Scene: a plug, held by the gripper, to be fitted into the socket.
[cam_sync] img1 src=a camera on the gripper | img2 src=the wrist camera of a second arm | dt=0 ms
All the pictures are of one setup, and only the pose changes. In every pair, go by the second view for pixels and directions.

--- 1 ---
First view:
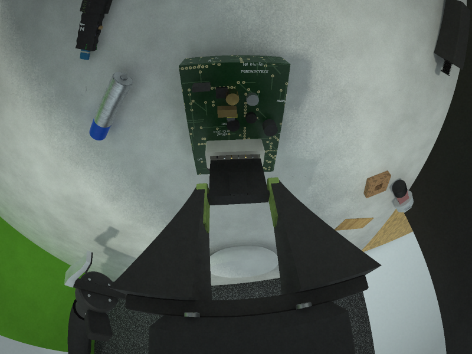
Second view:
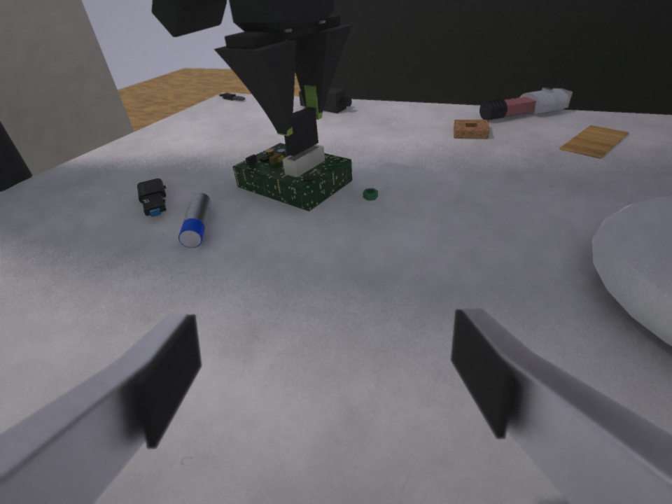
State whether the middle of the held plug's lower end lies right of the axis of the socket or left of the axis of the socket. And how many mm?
0.0 mm
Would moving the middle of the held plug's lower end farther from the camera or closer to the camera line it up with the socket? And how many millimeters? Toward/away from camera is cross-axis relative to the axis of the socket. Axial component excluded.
0.0 mm
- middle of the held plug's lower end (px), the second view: [303, 148]
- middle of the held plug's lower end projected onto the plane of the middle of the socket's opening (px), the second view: [303, 152]

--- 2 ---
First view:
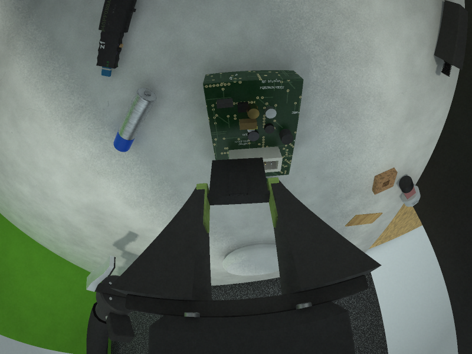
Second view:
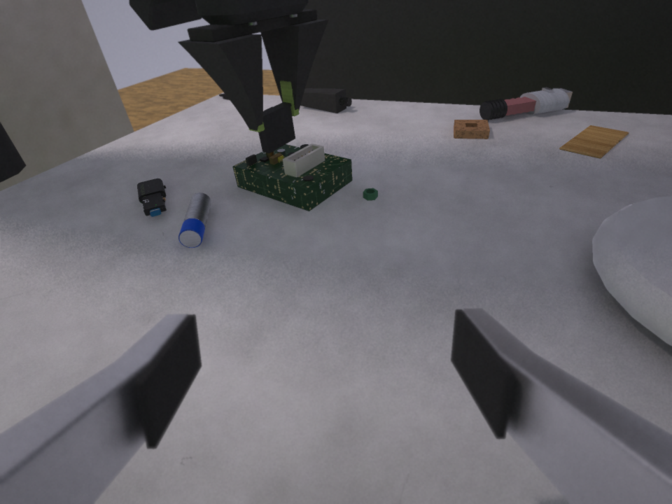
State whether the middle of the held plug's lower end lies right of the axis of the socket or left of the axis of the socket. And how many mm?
left, 16.7 mm
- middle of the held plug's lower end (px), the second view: [279, 145]
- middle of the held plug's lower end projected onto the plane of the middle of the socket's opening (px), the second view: [281, 155]

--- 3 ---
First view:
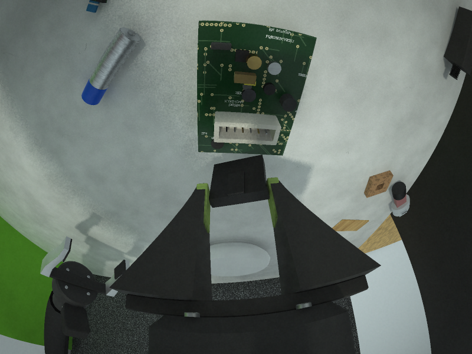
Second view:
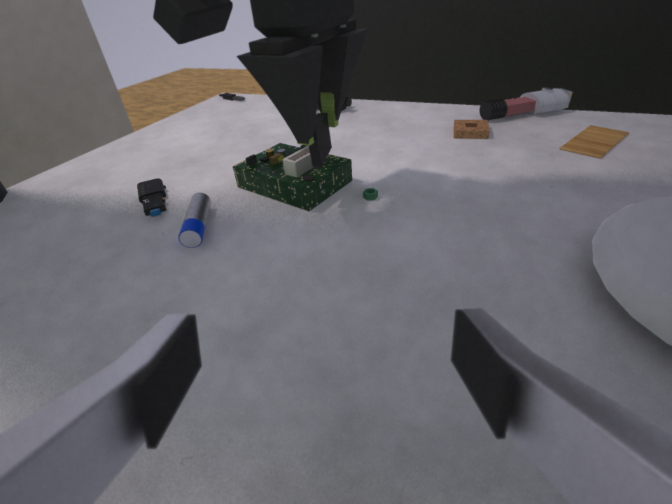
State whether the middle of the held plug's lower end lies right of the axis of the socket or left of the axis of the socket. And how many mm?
right, 13.3 mm
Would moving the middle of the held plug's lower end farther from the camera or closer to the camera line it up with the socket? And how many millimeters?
farther, 14.6 mm
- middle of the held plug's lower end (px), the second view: [322, 156]
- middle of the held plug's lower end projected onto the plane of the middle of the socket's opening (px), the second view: [322, 158]

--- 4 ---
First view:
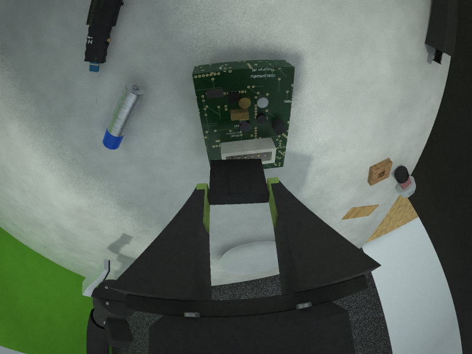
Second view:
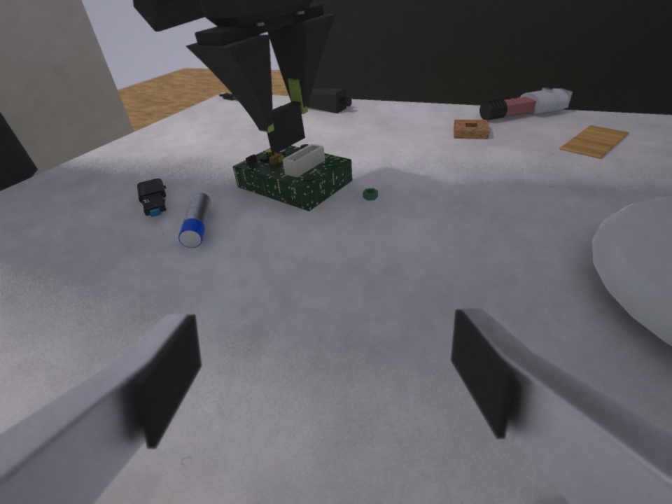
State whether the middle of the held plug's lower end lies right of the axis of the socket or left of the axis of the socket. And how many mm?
left, 10.1 mm
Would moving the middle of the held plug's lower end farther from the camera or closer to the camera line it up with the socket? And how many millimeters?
farther, 2.7 mm
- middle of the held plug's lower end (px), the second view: [288, 144]
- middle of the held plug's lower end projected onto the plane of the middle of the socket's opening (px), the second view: [290, 155]

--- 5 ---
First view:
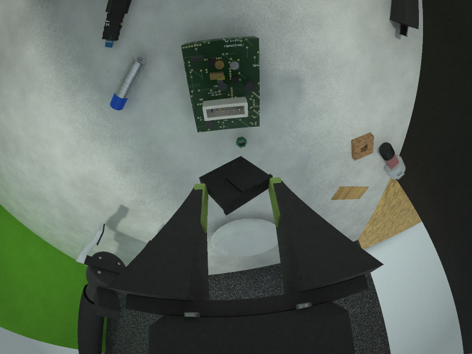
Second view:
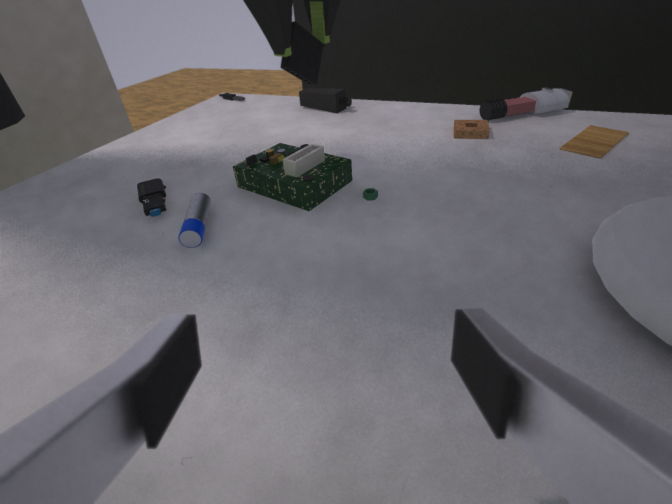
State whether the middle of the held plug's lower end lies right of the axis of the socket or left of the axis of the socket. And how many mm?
right, 3.3 mm
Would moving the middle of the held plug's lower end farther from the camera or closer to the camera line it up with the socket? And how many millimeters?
farther, 10.4 mm
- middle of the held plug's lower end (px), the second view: [299, 76]
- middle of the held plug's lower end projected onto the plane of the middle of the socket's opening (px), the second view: [308, 157]
